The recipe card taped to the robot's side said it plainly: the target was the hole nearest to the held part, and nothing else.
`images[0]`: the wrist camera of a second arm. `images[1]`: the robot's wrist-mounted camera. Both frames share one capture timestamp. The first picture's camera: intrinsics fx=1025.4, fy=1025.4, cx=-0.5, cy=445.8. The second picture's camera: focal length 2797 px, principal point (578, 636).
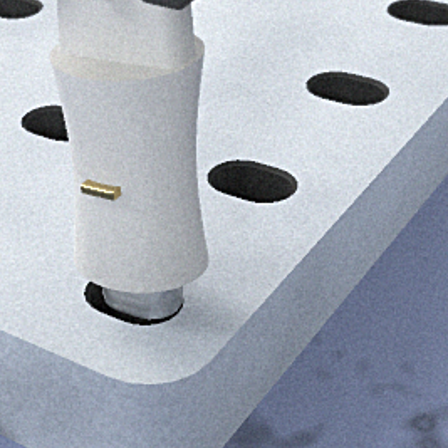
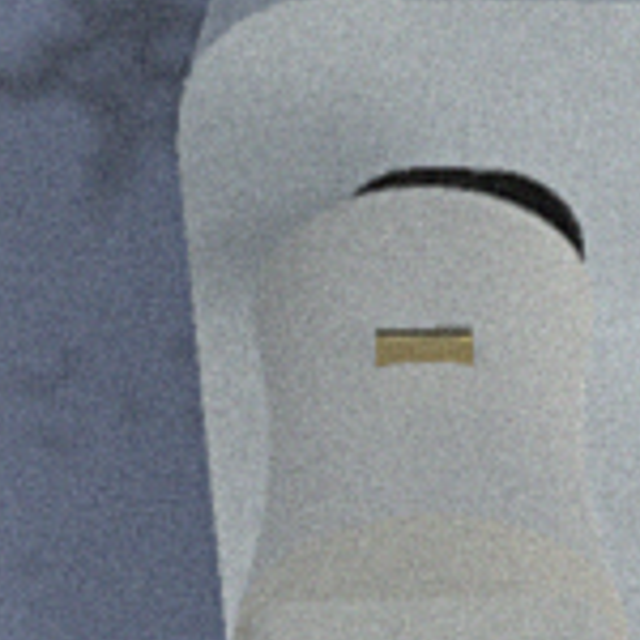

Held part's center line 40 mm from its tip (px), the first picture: (125, 55)
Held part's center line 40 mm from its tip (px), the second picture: (431, 637)
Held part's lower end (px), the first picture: (143, 300)
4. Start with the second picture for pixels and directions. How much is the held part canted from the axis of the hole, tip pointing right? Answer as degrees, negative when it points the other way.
-6
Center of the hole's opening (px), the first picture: (133, 296)
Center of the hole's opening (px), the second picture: (459, 248)
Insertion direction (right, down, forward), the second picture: [0.04, -0.65, 0.76]
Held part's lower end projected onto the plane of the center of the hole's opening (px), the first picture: (143, 304)
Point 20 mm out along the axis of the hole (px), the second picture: (434, 424)
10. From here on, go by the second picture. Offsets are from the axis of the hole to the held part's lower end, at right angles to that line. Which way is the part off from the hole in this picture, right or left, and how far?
Left, 2.5 mm
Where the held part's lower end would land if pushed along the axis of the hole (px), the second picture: (423, 236)
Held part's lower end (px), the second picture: (422, 243)
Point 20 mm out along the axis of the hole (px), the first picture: (135, 189)
